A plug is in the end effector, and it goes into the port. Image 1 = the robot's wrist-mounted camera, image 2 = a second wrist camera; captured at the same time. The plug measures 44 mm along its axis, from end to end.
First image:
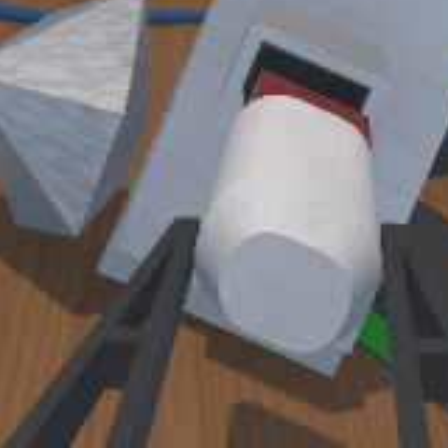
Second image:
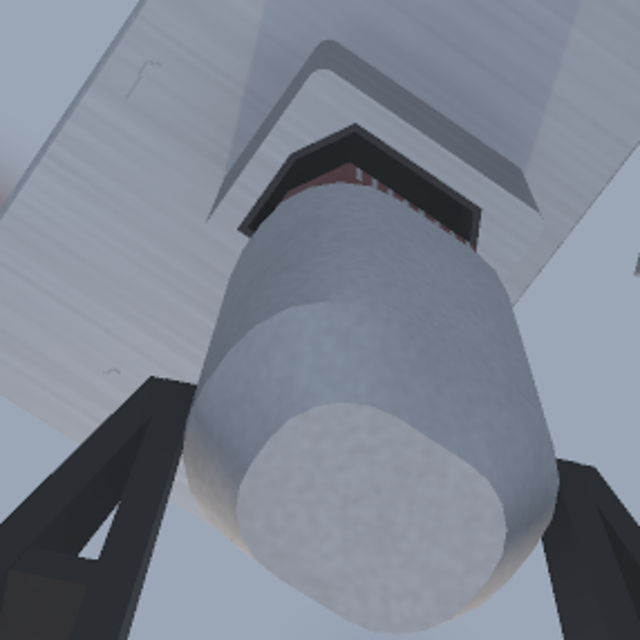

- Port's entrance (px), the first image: [300, 102]
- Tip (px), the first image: [299, 128]
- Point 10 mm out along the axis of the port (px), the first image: [298, 126]
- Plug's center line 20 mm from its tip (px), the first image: [294, 187]
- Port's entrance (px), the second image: [373, 228]
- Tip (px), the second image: [370, 262]
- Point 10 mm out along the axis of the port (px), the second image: [373, 262]
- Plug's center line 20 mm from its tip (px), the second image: [370, 351]
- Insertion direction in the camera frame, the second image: [0.00, -0.21, 0.98]
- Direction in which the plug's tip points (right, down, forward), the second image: [0.00, -0.21, 0.98]
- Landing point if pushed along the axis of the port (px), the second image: [370, 227]
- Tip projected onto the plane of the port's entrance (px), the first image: [301, 103]
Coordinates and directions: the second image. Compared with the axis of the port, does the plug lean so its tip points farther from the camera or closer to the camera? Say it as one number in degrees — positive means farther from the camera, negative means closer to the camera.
0
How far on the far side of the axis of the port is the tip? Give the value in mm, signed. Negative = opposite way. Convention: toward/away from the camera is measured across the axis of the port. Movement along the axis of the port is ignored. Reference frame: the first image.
0.1
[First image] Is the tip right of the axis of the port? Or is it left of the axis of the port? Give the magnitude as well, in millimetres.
0.3 mm right
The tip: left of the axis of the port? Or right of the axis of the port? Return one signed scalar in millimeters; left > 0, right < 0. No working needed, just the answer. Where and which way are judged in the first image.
-0.3
